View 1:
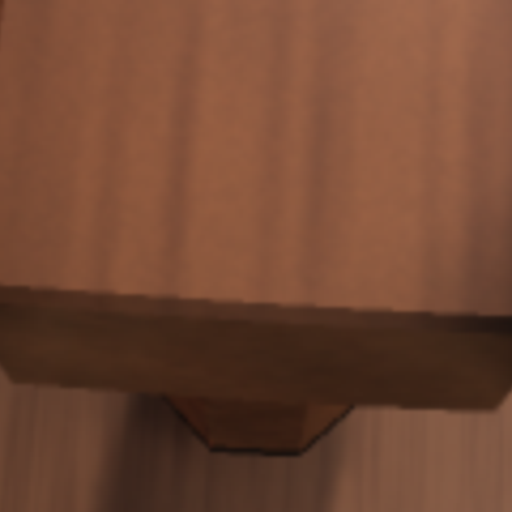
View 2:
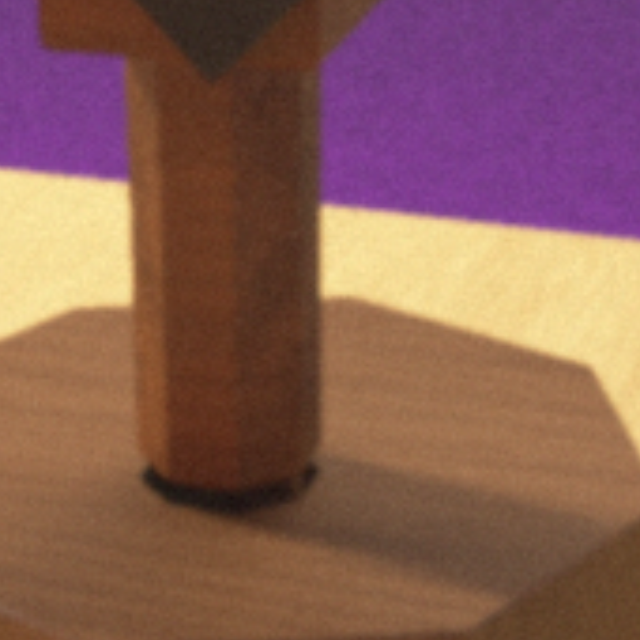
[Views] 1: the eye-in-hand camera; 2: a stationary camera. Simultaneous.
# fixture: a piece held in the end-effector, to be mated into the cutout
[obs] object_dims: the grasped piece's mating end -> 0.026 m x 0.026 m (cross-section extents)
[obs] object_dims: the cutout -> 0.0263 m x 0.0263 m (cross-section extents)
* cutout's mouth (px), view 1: (260, 352)
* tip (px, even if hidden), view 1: (261, 347)
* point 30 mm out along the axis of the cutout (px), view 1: (265, 294)
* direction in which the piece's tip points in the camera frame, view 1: [-0.08, 0.39, 0.92]
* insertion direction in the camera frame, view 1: [-0.09, 0.39, 0.92]
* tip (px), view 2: (230, 454)
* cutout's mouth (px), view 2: (230, 473)
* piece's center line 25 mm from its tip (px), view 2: (227, 302)
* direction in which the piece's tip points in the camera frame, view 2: [0.04, 0.90, 0.44]
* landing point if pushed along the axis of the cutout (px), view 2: (230, 473)
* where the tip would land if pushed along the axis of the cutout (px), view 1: (260, 352)
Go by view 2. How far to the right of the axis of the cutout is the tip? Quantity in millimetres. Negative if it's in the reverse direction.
0.0
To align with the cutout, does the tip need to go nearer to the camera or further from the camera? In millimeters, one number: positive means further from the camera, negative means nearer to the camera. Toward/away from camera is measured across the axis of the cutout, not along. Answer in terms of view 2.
0.0
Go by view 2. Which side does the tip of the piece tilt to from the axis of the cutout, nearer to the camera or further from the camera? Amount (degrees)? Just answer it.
1° further
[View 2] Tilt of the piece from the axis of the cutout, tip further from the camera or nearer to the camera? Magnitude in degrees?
1° further
